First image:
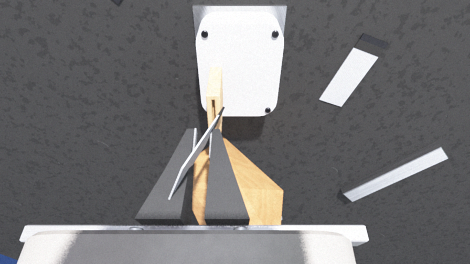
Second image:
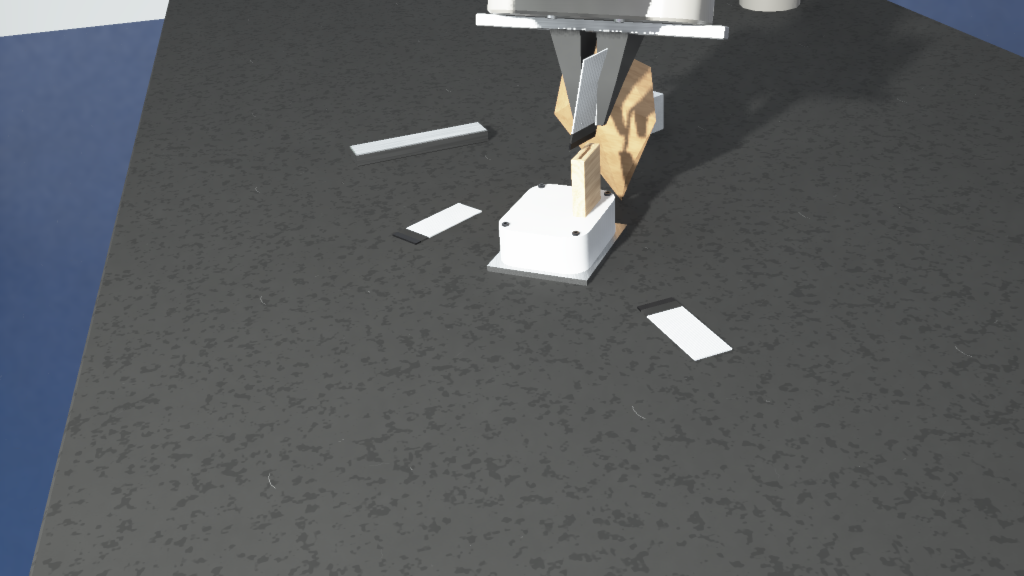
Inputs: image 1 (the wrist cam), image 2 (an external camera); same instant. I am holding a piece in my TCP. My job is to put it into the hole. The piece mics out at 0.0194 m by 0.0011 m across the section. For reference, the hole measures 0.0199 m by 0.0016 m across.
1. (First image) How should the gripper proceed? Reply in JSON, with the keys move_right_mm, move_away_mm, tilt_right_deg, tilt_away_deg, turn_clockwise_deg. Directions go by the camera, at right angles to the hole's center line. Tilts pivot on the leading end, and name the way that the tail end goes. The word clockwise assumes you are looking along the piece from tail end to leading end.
{"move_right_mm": -2.1, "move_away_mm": -0.3, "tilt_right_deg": 15, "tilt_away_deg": 10, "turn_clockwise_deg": -22}
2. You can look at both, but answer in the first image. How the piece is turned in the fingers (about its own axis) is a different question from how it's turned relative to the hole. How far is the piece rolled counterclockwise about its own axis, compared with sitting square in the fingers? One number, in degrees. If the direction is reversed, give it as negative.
-24
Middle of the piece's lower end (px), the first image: (217, 121)
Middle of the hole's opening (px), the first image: (213, 115)
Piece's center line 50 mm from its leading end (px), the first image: (178, 180)
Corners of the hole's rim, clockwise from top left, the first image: (211, 100), (214, 100), (216, 129), (213, 129)
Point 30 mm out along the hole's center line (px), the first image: (210, 155)
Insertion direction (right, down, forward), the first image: [0.00, -0.65, 0.76]
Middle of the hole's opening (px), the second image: (585, 151)
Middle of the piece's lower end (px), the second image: (582, 142)
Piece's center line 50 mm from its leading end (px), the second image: (596, 59)
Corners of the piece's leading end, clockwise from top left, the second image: (568, 149), (593, 135), (595, 136), (570, 150)
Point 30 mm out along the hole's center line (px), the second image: (584, 95)
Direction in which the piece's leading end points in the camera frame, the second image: [-0.09, 0.71, 0.70]
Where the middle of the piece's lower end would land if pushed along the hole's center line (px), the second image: (582, 150)
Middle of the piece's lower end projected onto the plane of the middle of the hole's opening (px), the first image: (217, 116)
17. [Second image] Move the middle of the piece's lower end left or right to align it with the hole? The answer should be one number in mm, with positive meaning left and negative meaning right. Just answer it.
-1.7
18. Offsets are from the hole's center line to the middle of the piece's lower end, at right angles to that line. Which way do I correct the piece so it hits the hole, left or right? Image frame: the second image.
right
